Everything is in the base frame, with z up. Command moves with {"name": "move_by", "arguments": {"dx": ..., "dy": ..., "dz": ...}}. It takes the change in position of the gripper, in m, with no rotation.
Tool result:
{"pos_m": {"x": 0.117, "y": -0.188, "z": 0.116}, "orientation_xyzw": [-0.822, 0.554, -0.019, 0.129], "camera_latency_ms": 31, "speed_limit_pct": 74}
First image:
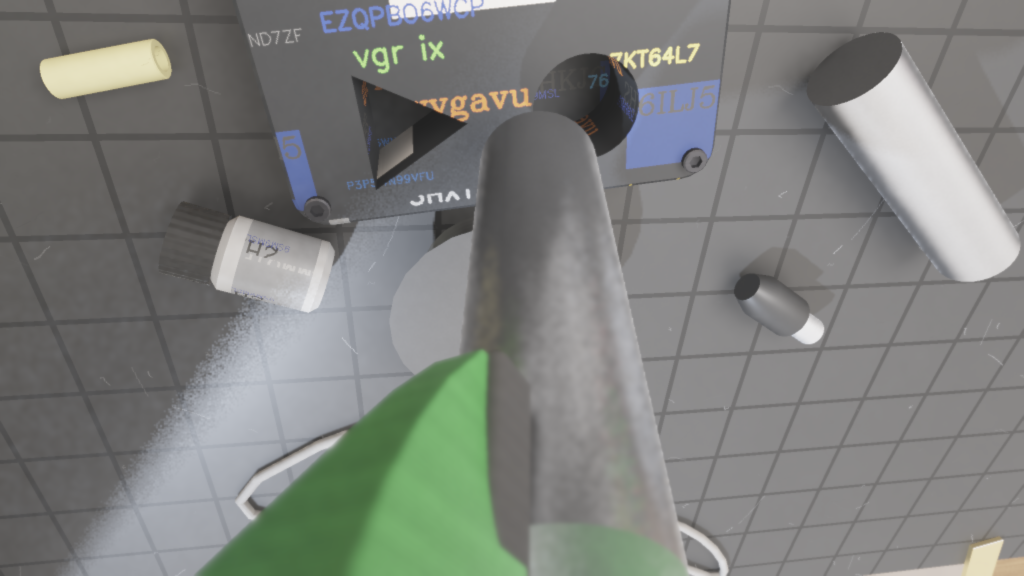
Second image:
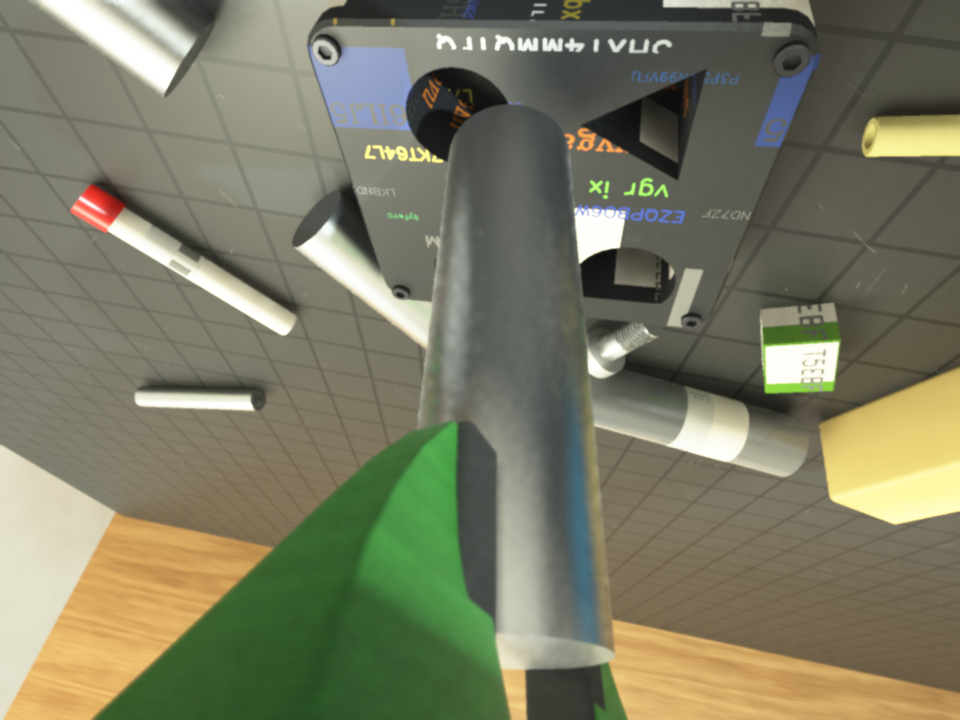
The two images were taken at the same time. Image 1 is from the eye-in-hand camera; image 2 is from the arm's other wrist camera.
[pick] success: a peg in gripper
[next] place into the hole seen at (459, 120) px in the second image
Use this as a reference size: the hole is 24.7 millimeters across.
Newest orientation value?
[-0.822, 0.554, -0.019, 0.129]
